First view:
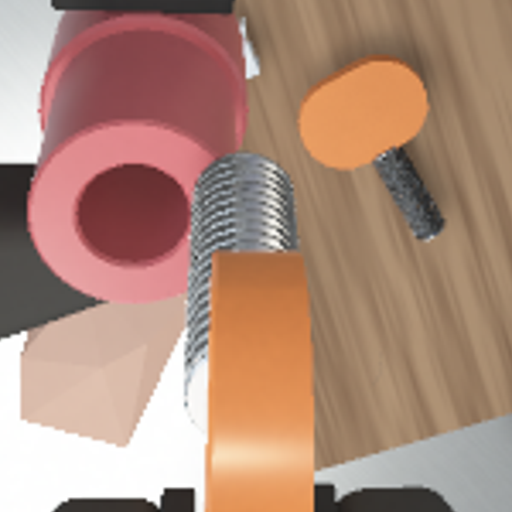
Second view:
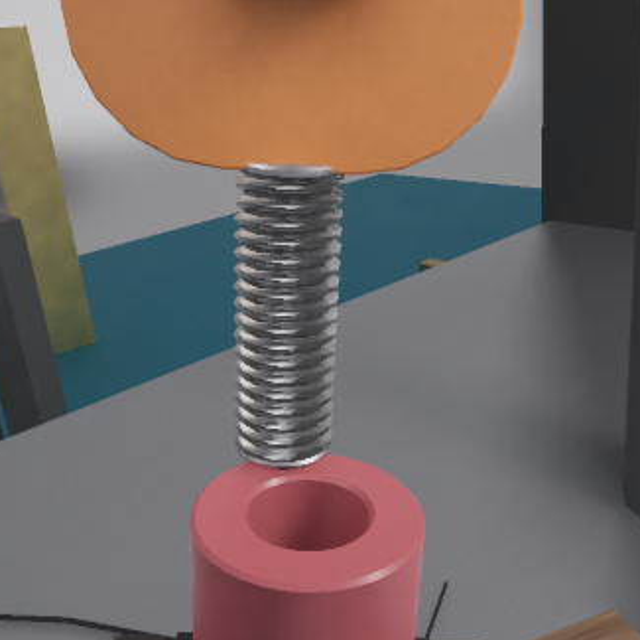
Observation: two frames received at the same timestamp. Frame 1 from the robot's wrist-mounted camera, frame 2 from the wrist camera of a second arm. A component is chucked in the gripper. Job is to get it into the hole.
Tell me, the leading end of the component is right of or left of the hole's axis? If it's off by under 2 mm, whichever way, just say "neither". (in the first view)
right
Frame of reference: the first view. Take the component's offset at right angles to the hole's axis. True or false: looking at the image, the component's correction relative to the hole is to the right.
False
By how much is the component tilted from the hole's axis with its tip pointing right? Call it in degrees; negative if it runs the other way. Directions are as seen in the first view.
1
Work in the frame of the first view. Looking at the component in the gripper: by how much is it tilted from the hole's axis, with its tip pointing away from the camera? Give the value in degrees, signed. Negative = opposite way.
0
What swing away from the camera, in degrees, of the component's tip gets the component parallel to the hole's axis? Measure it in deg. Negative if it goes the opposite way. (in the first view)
0
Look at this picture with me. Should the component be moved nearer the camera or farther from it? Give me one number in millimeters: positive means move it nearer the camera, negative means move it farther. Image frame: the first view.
-2.7 mm
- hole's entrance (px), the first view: (133, 215)
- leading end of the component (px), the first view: (242, 194)
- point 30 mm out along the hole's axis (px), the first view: (113, 434)
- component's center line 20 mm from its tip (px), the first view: (245, 325)
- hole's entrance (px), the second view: (308, 509)
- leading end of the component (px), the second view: (282, 445)
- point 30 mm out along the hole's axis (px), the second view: (319, 165)
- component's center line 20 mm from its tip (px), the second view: (287, 254)
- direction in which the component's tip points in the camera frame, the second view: [-0.05, 0.94, 0.34]
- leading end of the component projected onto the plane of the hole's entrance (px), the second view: (282, 449)
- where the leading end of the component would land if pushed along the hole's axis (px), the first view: (242, 192)
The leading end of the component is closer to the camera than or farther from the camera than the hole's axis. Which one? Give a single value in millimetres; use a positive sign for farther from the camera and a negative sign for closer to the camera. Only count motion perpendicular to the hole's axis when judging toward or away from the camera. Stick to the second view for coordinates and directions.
10.5
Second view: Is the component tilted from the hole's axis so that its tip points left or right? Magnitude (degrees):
0 degrees
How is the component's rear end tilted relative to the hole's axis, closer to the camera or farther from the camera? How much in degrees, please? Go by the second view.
1 degree closer
